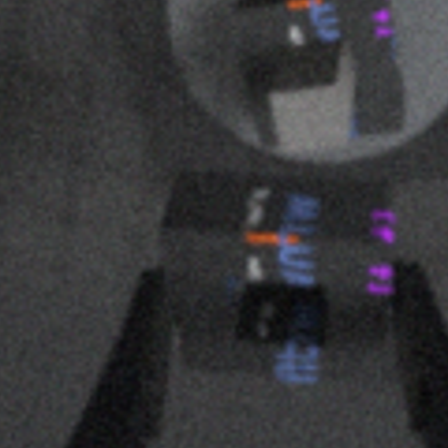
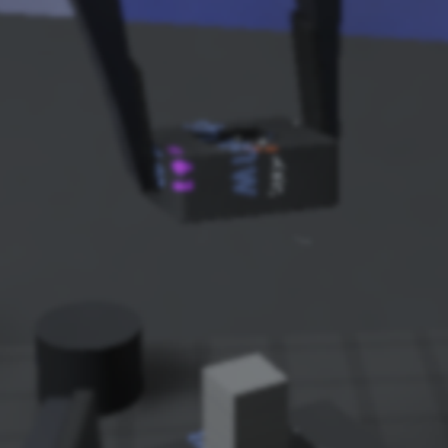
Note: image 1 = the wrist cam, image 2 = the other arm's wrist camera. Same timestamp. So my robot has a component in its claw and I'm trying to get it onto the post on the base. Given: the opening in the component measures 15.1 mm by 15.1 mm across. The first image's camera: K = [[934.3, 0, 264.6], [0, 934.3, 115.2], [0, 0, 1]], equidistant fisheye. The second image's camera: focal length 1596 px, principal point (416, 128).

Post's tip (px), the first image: (308, 120)
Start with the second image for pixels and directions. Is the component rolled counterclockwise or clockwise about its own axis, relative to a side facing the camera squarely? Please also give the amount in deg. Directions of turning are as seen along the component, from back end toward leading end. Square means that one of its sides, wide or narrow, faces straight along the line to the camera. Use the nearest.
Counterclockwise, 18 degrees
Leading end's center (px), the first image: (289, 252)
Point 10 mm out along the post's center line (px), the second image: (245, 331)
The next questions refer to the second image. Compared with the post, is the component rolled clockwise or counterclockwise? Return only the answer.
Clockwise
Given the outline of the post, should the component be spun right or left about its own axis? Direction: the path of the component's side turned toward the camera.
Right
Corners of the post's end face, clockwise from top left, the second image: (203, 368), (257, 353), (288, 379), (232, 395)
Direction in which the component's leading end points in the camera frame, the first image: [0.16, -0.60, 0.78]
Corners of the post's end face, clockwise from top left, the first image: (269, 94), (335, 85), (347, 145), (282, 153)
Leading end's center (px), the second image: (235, 198)
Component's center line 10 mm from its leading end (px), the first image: (280, 298)
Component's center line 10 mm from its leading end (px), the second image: (234, 150)
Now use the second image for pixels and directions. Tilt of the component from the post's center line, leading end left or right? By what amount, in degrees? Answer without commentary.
Right, 2 degrees
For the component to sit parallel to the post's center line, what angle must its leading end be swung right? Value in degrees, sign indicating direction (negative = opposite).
-2
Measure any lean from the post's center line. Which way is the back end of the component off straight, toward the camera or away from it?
Away from the camera, by 10°.
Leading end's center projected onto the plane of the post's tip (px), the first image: (313, 138)
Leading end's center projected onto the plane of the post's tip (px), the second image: (235, 366)
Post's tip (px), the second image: (245, 373)
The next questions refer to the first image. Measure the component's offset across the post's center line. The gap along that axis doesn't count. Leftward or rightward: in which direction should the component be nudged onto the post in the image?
Leftward
